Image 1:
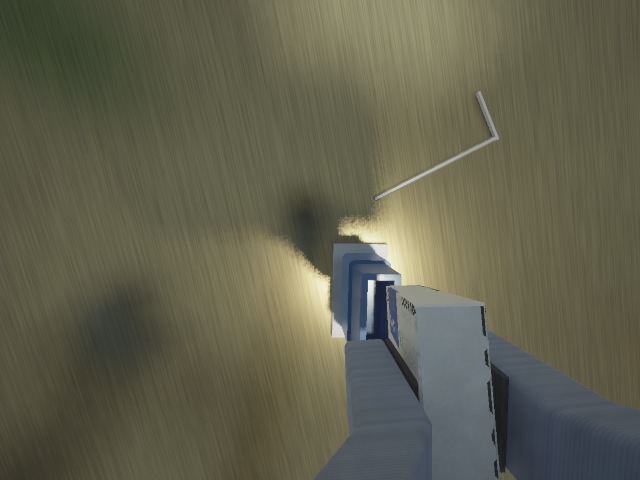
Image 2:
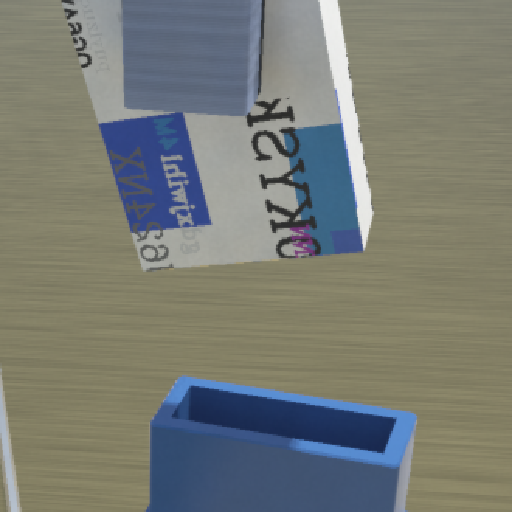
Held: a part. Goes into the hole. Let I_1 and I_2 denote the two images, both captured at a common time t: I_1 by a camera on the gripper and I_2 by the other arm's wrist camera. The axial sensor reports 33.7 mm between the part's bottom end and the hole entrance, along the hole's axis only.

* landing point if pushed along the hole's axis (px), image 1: x=380, y=307

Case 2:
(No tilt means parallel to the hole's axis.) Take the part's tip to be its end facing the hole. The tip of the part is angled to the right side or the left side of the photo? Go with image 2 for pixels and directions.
It is angled to the right side.
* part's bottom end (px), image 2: x=256, y=243
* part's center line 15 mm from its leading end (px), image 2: x=238, y=167
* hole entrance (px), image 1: x=379, y=321
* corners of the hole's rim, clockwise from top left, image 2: x=190, y=385, x=396, y=418, x=383, y=453, x=170, y=417
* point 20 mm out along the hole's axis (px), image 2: x=289, y=320
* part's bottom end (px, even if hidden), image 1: x=405, y=340

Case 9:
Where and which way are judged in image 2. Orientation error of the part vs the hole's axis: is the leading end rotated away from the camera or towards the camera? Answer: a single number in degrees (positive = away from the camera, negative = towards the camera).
8

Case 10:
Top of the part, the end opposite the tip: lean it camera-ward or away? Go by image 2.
Away

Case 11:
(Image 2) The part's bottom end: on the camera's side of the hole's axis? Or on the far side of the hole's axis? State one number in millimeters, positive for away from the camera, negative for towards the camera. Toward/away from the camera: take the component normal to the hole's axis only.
1.5
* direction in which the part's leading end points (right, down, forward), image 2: [0.30, 0.72, 0.63]
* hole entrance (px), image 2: x=283, y=418

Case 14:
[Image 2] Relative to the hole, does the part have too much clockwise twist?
No.

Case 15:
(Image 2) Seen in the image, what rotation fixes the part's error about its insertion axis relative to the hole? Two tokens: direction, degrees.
clockwise 3
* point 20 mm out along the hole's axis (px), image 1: x=392, y=340
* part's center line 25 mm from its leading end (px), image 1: x=420, y=363
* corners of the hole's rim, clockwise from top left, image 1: x=368, y=280, x=394, y=280, x=391, y=360, x=365, y=361
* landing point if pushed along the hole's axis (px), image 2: x=248, y=412

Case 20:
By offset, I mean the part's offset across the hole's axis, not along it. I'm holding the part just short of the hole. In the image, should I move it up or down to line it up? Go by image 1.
down

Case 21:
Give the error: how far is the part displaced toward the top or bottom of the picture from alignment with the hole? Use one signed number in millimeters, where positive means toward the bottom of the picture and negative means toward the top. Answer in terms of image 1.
-6.6 mm
